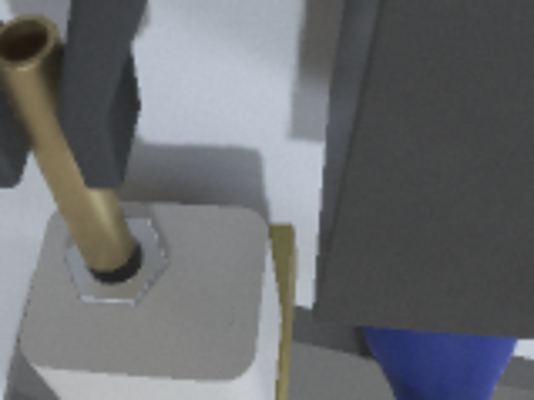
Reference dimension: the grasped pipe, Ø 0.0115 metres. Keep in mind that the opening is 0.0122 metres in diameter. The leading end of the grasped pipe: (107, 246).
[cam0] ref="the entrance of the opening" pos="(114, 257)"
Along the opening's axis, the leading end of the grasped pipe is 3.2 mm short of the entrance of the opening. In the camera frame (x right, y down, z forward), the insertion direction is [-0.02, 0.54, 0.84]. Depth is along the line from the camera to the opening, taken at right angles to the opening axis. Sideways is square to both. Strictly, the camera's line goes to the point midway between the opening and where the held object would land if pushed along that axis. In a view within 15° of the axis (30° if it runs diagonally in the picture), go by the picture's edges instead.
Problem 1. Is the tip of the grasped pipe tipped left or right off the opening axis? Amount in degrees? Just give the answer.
1° left

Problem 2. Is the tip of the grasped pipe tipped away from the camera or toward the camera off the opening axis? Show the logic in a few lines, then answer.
Tip at (107, 246)
50 mm back along its center line: (45, 98)
If it were straight, that would be at (39, 94)
The difference has a component of 6.3 px toward the camera
At about 4.4 px/mm, that's 6.3 / 4.4 = 1.4 mm
Its tail end leans asin(1.4 / 50) = 2° that way, so its tip points away from the camera
So: Away

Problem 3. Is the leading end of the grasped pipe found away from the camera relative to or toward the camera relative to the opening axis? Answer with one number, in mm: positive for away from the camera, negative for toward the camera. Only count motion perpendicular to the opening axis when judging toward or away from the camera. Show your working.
Tip at (107, 246), opening at (114, 257)
Gap along the axis ≈ 3.2 mm
Pushed straight in, it lands at (110, 254)
Its miss has a component of 4.7 px away from the camera
Scale that way ≈ 3.98 px/mm
Offset = 4.7 / 3.98 = 1.2 mm
So: 1.2

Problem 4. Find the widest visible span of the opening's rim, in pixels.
57

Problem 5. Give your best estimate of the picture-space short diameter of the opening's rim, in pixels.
48

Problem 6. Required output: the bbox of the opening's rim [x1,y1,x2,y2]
[87, 232, 142, 283]

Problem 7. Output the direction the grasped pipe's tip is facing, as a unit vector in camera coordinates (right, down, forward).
[-0.05, 0.53, 0.85]
